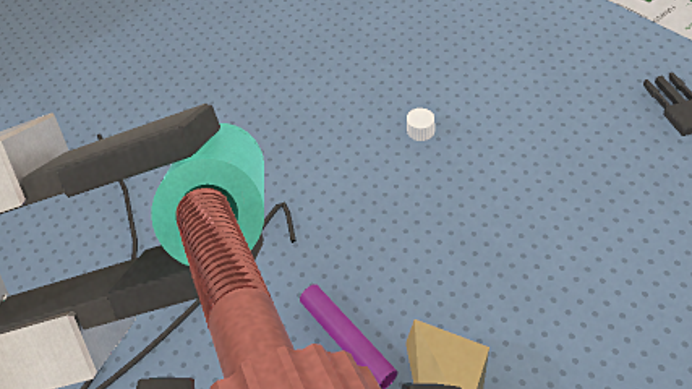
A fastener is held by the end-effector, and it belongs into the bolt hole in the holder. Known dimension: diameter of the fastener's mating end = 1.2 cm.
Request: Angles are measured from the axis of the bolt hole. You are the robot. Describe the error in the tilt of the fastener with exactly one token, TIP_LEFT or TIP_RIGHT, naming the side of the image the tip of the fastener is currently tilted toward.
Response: TIP_LEFT
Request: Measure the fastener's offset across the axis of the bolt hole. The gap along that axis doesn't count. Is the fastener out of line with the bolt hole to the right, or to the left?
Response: left
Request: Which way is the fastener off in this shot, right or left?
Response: It's off to the left.
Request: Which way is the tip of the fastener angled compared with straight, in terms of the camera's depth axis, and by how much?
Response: Toward the camera, 10°
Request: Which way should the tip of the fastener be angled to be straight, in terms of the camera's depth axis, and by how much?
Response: Away from the camera, 10°
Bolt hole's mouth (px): [207, 214]
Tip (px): [202, 211]
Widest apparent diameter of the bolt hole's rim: 61 px
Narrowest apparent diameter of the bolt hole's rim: 59 px
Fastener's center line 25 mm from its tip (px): [227, 279]
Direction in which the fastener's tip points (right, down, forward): [-0.26, -0.32, 0.91]
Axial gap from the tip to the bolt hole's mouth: 2.1 mm
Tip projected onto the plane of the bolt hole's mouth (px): [202, 208]
